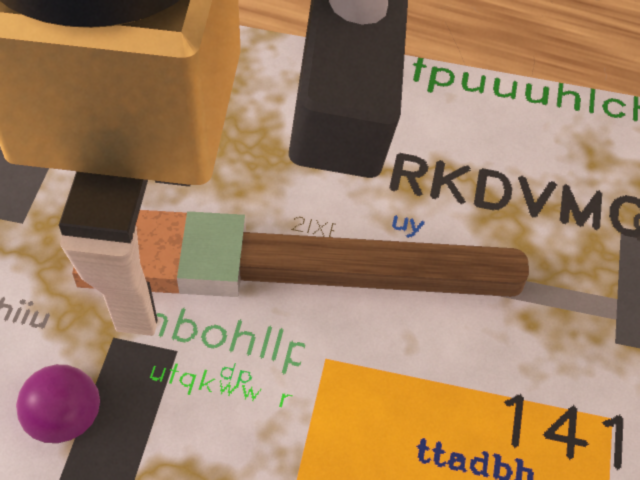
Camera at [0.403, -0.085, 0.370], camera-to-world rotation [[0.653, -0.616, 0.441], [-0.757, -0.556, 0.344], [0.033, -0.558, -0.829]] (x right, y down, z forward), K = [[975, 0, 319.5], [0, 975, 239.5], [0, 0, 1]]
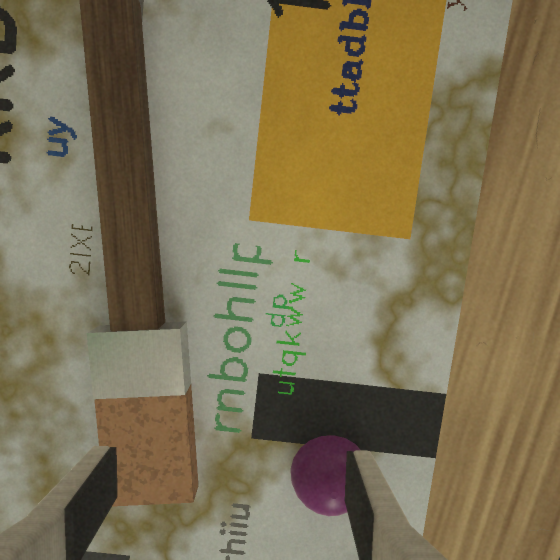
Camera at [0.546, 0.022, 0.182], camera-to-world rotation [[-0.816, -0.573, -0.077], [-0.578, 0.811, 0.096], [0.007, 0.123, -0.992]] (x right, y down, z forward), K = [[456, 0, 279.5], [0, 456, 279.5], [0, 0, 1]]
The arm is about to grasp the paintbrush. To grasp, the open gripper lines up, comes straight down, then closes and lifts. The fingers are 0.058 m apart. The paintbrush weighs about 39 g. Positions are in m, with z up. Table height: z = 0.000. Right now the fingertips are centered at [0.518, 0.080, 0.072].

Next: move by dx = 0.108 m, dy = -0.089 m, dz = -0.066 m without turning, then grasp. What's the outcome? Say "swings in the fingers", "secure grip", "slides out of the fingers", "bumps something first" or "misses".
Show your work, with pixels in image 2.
Open fingertips: [63, 23] and [223, 27]
Their height above the table: 0.006 m
Way in: clear.
The fingers overlap it by 0.006 m from their tips.
Width at the pads: 0.017 m
Once gripped, the pads press on it head-on.
Weight: about 39 g
Center of mass: [136, 297], 0.100 m horizontally from the middle of where it's gripped
The pads can hold that.
Answer: secure grip
